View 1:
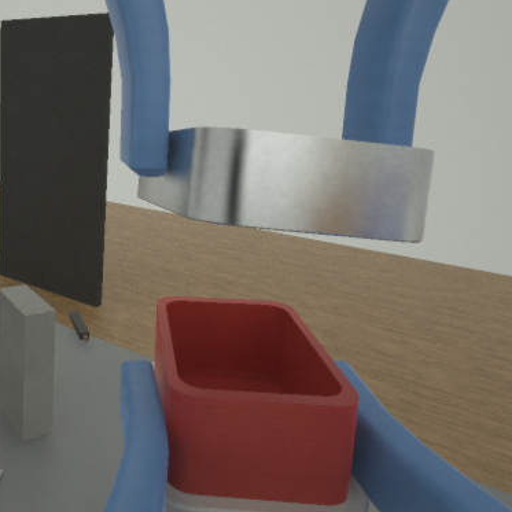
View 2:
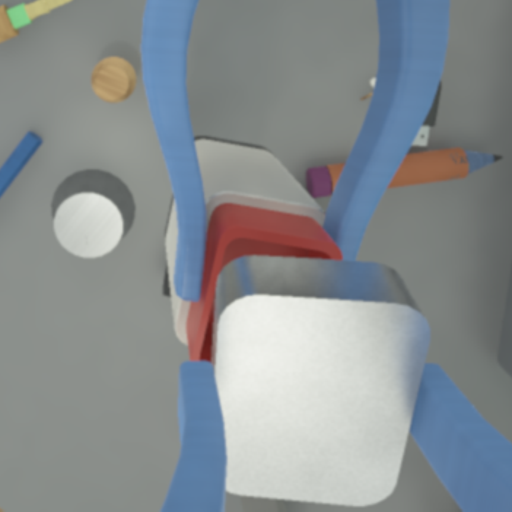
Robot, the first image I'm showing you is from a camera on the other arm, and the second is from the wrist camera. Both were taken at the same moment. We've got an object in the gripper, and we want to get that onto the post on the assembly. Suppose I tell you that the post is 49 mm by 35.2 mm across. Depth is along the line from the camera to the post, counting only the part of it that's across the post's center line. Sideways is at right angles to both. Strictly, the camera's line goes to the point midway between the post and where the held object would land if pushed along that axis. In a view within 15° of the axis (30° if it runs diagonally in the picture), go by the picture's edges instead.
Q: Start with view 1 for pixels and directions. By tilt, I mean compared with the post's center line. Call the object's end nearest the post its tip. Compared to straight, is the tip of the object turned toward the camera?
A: Yes

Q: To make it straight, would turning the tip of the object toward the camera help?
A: No

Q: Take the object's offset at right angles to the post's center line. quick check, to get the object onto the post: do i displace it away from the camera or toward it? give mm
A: away from the camera, 5.6 mm

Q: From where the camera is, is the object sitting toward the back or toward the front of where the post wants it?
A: front

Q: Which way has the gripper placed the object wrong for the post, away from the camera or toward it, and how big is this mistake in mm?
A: Toward the camera, 5.6 mm.

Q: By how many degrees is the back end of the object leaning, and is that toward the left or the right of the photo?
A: 3°, toward the right.

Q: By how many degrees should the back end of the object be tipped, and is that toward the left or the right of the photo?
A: 3°, toward the left.

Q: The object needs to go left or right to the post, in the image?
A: Left

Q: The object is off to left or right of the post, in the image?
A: Right
